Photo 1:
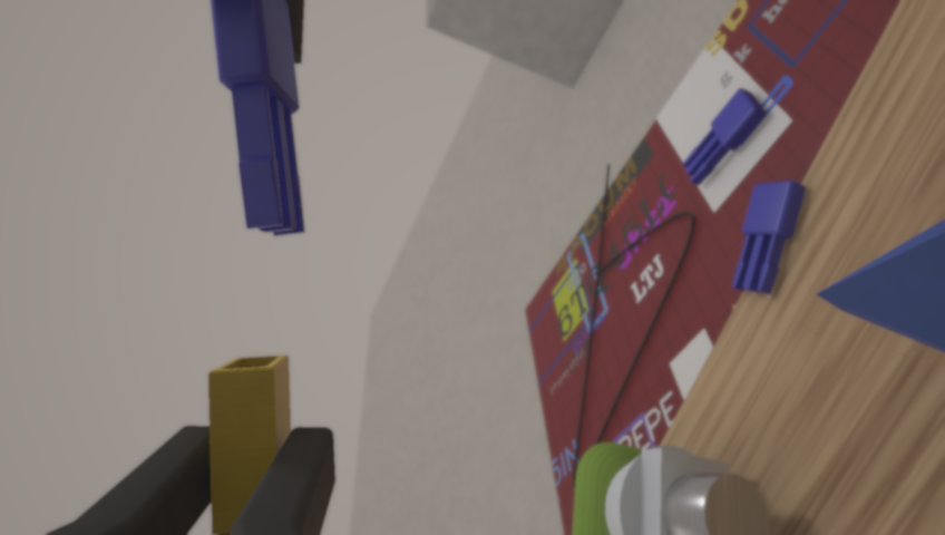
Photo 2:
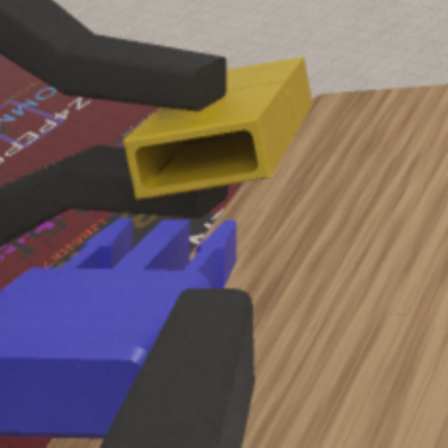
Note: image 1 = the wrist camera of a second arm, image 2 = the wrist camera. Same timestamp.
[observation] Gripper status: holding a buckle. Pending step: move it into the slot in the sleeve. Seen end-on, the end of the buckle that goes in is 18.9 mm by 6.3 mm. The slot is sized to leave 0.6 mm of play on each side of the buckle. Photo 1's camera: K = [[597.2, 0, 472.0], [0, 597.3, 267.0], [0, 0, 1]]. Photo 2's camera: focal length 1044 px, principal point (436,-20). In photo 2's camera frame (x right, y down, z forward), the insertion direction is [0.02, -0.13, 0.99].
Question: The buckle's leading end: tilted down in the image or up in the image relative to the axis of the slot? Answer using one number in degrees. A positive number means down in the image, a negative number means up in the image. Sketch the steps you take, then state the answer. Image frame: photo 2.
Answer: Leading end at (177,240)
30 mm back along its center line: (104,319)
If it were straight, that would be at (107,339)
The difference has a component of 19.7 px up in the image
At about 8.33 px/mm, that's 19.7 / 8.33 = 2.4 mm
Its tail end leans asin(2.4 / 30) = 5° that way, so its leading end points down in the image
So: +5
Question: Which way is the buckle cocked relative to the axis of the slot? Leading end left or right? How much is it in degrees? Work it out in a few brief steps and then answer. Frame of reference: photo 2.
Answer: Leading end at (177,240)
30 mm back along its center line: (104,319)
If it were straight, that would be at (107,339)
The difference has a component of 2.4 px left
At about 8.71 px/mm, that's 2.4 / 8.71 = 0.3 mm
Its tail end leans asin(0.3 / 30) = 1° that way, so its leading end points right
So: Right, 1°
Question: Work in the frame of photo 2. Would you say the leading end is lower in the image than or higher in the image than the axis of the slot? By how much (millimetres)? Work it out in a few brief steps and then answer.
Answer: Leading end at (177,240), slot at (196,159)
Gap along the axis ≈ 24.7 mm
Pushed straight in, it lands at (217,184)
Its miss has a component of 25.2 px down in the image
Scale that way ≈ 5.84 px/mm
Offset = 25.2 / 5.84 = 4.3 mm
So: Lower, 4.3 mm
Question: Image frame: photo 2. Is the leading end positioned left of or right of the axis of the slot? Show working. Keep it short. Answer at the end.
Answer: Leading end at (177,240), slot at (196,159)
Gap along the axis ≈ 24.7 mm
Pushed straight in, it lands at (217,184)
Its miss has a component of 20.2 px right
Scale that way ≈ 6.0 px/mm
Offset = 20.2 / 6.0 = 3.4 mm
So: Right
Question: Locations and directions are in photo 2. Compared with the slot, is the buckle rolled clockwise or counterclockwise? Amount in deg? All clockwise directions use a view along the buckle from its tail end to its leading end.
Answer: Clockwise, 10°
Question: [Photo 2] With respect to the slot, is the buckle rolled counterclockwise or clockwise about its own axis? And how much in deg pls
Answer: Clockwise, 10°
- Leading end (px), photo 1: (277,230)
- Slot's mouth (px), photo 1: (252,361)
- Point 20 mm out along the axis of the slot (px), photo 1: (250,254)
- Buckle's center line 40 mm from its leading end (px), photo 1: (255,27)
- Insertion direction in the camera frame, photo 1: [0.04, 1.00, -0.04]
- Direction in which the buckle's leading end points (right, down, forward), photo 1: [0.12, 0.99, -0.03]
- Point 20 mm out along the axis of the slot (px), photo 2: (162,200)
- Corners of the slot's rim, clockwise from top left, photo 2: (133,147), (251,128), (259,171), (142,190)
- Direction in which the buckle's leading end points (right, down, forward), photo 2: [0.03, -0.05, 1.00]
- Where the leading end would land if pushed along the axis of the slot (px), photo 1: (281,358)
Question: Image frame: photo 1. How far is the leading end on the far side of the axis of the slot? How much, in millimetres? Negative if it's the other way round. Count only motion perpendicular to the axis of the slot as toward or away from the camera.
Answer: +1.9
